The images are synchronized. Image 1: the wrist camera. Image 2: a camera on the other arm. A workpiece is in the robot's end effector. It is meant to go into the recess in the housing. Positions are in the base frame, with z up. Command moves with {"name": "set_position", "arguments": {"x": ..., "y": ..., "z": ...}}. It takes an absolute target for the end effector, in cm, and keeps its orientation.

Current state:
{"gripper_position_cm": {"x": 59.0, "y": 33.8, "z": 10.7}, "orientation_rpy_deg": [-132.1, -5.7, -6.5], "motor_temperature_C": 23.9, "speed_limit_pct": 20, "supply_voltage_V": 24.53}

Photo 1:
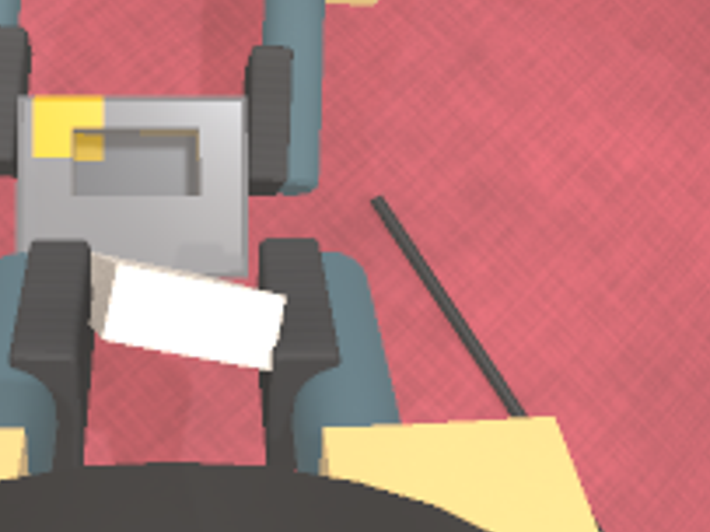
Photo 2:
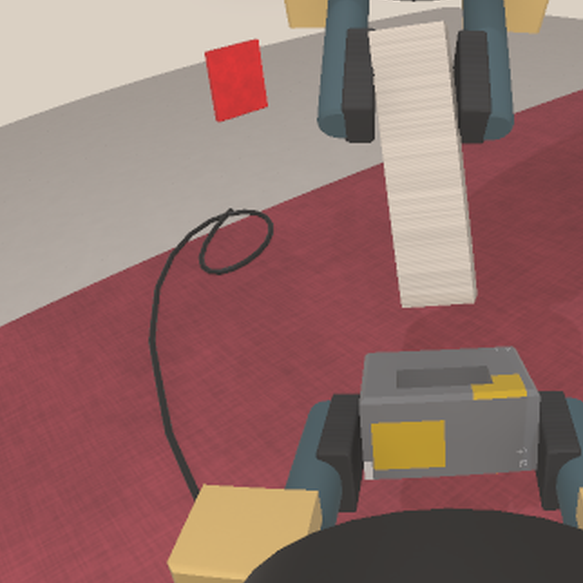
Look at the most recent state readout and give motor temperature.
23.9 C
